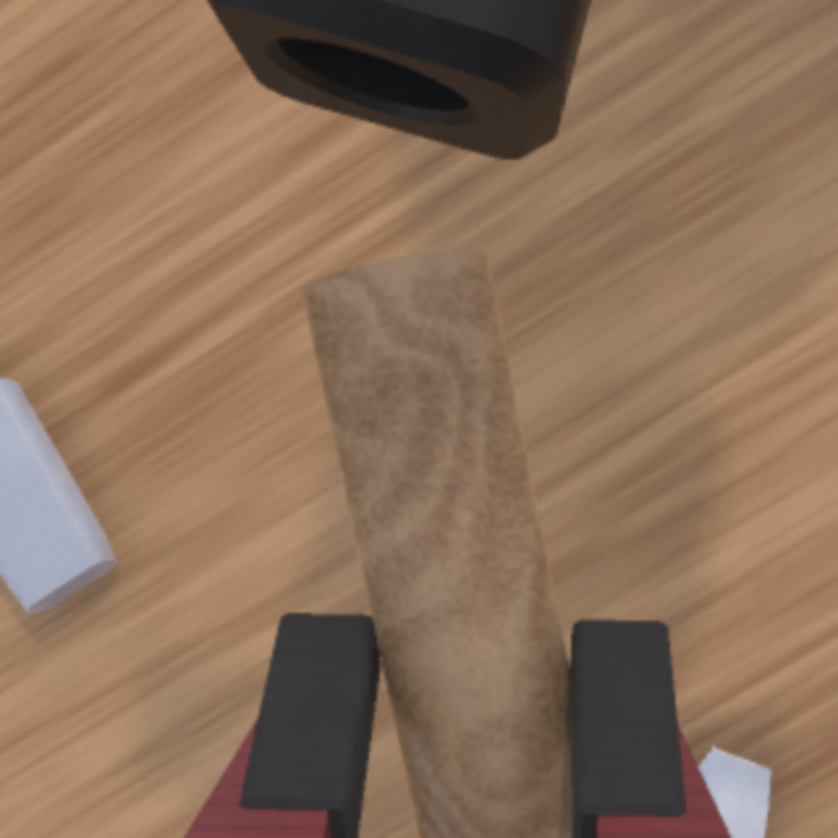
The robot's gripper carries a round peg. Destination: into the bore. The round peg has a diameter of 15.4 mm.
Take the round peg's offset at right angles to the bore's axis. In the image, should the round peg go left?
Yes
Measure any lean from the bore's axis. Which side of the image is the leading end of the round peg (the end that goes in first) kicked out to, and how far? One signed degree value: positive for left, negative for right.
26°
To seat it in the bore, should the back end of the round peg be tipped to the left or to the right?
left
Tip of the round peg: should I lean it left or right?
Right.
